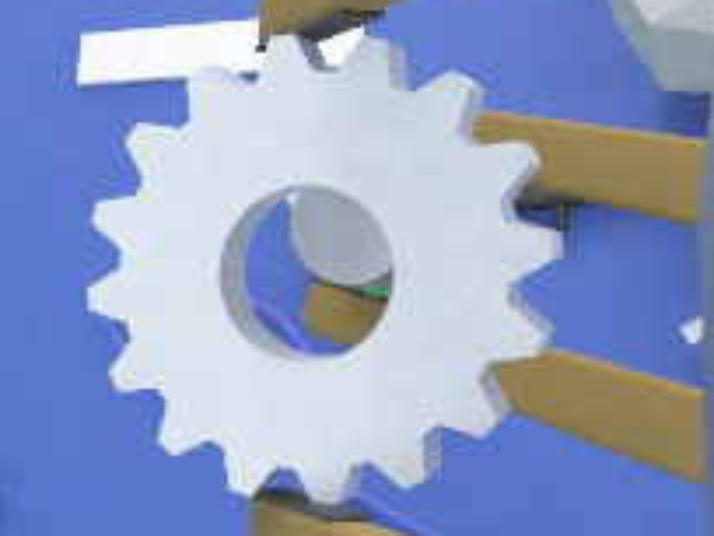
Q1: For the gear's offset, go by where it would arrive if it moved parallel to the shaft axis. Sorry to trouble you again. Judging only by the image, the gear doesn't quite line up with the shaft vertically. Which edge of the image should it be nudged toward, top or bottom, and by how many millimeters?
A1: Top, 5.3 mm
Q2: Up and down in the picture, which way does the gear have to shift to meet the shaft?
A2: Up
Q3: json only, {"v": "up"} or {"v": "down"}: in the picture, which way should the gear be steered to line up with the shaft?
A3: {"v": "up"}
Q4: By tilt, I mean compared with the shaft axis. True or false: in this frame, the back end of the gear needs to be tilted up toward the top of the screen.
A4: True
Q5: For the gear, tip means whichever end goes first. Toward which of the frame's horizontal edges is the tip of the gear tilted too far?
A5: Toward the top edge
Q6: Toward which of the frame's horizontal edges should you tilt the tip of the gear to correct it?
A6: Toward the bottom edge
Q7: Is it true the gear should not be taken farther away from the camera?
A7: No
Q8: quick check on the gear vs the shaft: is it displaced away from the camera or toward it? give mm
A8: toward the camera, 1.6 mm
